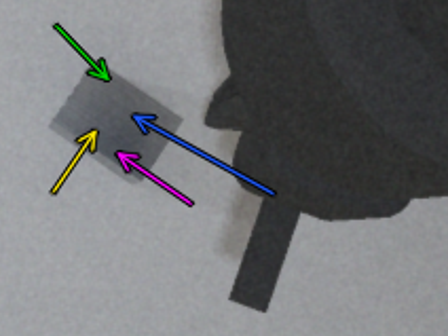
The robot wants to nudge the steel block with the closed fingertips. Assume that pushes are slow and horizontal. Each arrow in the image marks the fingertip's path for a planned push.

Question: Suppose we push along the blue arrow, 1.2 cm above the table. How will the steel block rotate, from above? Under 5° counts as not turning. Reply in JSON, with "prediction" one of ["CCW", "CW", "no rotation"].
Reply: {"prediction": "CCW"}
